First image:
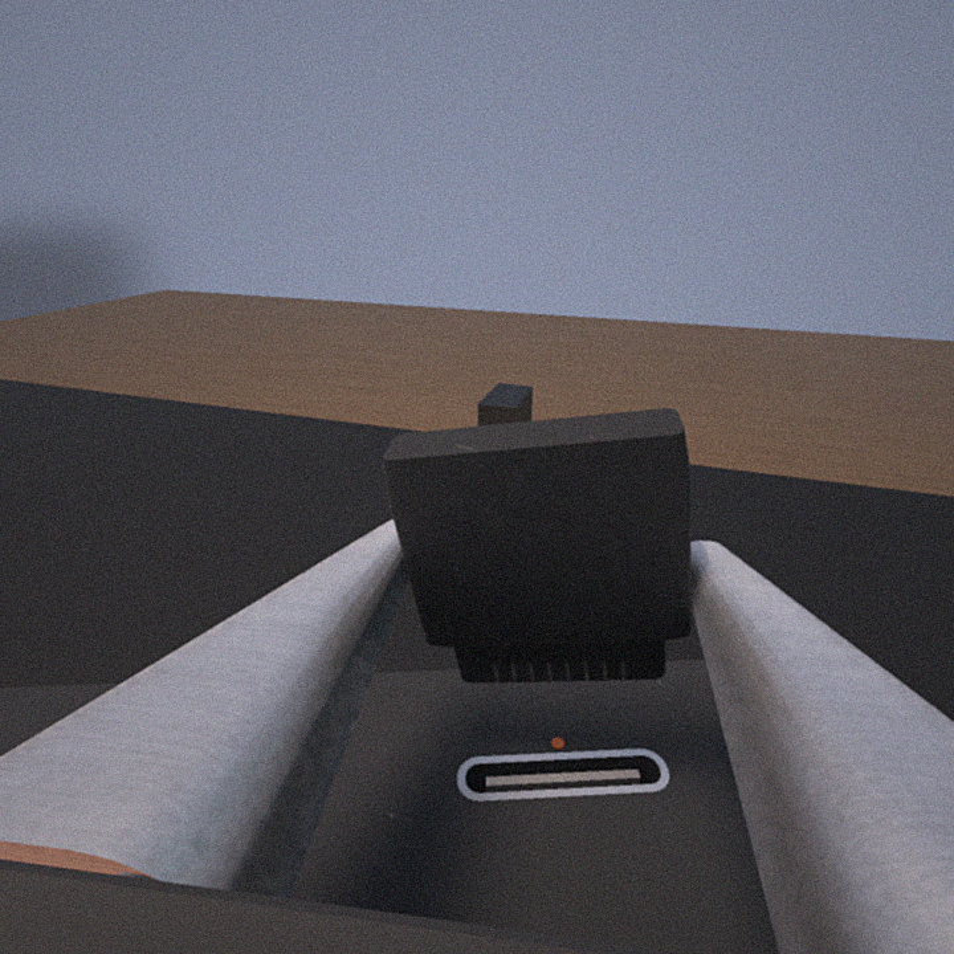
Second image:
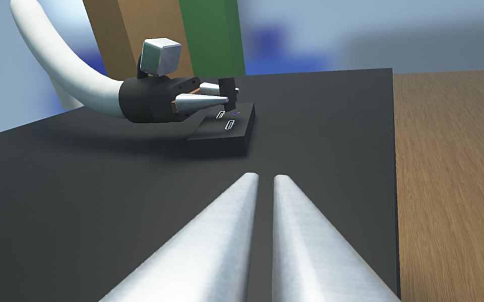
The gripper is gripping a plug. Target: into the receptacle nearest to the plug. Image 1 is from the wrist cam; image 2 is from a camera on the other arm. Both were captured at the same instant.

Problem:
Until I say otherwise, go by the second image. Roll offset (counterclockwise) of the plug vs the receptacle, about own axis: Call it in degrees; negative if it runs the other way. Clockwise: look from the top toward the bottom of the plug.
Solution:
-10.5
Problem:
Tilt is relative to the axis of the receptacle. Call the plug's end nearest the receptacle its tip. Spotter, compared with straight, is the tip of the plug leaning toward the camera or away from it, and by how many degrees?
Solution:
Toward the camera, 9.3°
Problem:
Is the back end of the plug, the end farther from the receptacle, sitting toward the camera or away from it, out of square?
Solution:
Away from it
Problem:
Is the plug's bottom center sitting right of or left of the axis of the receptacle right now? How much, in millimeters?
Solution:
3.6 mm right
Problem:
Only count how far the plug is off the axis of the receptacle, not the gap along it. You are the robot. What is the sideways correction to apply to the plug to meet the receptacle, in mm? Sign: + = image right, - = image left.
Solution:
-3.6 mm
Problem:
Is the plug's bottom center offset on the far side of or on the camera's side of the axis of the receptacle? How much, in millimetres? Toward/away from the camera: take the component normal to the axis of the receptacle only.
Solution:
0.2 mm to the far side
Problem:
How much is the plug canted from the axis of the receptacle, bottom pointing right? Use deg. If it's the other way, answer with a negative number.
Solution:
-1.0
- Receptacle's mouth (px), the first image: (563, 773)
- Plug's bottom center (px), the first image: (560, 670)
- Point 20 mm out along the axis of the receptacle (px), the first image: (572, 676)
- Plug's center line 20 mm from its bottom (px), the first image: (545, 559)
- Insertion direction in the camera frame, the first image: [-0.01, 0.90, 0.44]
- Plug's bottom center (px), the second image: (230, 110)
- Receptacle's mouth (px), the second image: (229, 124)
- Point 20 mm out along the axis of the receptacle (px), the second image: (227, 109)
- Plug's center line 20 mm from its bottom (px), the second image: (228, 93)
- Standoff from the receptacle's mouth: 17.8 mm
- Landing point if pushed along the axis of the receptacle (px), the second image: (232, 123)
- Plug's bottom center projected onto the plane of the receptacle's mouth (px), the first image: (553, 754)
